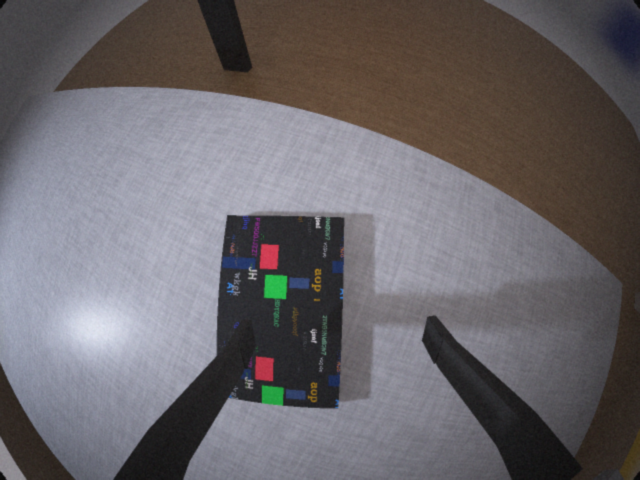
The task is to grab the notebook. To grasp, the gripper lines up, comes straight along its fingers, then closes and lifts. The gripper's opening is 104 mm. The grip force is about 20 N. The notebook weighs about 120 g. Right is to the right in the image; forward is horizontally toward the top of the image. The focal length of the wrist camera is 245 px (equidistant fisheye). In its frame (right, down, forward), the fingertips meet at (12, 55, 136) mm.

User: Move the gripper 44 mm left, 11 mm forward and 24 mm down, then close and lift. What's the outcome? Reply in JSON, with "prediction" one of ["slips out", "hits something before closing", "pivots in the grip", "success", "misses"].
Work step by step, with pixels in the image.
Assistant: Open fingertips: (207, 309) and (350, 313)
Their height above the table: 13 mm
Way in: clear.
The fingers overlap it by 5 mm from their tips.
Width at the pads: 90 mm
Once gripped, the pads press on it head-on.
Weight: about 120 g
Center of mass: (278, 311)
The pads can hold that.
Answer: {"prediction": "success"}

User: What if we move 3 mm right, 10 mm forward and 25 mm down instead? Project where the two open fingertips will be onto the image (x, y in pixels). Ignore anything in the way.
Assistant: (267, 314) and (414, 311)

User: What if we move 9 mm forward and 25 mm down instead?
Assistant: (263, 316) and (410, 313)

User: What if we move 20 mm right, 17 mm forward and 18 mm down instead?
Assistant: (290, 306) and (438, 300)
